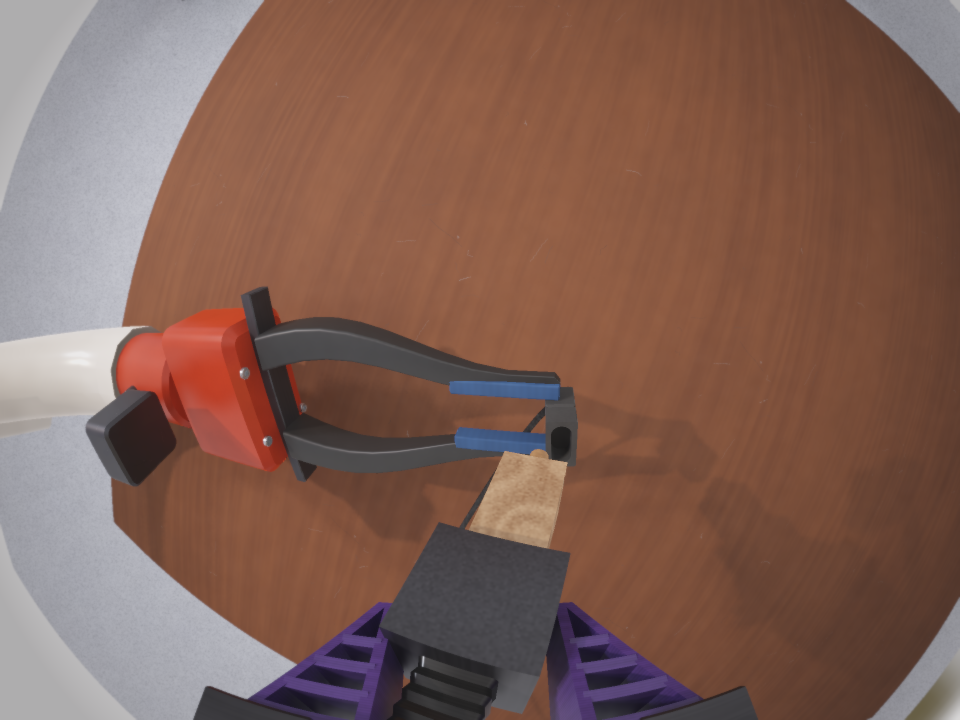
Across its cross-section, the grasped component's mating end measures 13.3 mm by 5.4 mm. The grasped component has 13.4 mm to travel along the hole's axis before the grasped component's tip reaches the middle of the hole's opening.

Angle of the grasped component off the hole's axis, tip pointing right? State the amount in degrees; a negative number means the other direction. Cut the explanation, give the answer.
10
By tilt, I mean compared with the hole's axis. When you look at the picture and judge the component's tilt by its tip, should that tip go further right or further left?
The tip should go further left.
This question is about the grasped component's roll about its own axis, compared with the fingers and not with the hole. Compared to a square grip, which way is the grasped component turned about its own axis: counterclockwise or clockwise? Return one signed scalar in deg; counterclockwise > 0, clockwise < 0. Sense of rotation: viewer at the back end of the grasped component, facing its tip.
0
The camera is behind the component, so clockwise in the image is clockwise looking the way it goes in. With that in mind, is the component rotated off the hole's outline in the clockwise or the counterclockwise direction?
It's rotated off in the clockwise direction.
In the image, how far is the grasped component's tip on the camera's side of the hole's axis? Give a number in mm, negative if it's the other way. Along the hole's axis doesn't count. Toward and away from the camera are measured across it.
2.9
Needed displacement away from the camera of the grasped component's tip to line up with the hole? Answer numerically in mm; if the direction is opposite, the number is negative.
2.9
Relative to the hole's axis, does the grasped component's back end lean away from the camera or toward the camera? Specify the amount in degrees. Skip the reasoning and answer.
0 deg
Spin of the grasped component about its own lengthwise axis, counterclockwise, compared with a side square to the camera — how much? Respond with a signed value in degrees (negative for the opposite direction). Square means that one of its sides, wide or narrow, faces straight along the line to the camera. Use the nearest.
8
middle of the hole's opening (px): (561,445)
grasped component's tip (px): (538,466)
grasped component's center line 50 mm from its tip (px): (483,620)
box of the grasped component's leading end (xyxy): [528, 449, 548, 482]
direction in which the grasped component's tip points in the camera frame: [0.33, -0.41, 0.85]
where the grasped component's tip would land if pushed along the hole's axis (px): (539,438)
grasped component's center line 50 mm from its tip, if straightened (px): (529,625)
